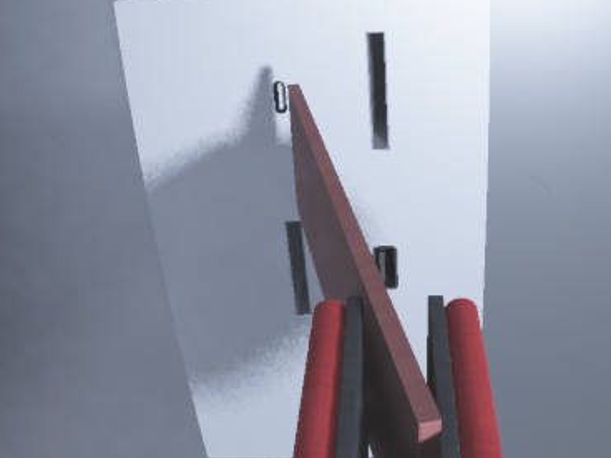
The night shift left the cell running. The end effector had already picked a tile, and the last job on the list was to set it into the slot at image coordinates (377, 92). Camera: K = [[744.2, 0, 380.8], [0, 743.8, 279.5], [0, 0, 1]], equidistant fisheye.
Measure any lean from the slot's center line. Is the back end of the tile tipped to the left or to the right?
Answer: right

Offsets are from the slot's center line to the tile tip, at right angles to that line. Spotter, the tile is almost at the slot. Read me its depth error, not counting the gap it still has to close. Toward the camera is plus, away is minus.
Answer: -5.3 mm

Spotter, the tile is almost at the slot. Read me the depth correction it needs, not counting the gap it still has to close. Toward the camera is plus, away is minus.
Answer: +5.3 mm

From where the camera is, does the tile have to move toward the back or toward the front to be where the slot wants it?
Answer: front

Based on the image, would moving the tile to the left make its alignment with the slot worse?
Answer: Yes

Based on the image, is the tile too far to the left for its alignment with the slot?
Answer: Yes

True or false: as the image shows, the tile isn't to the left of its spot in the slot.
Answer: False
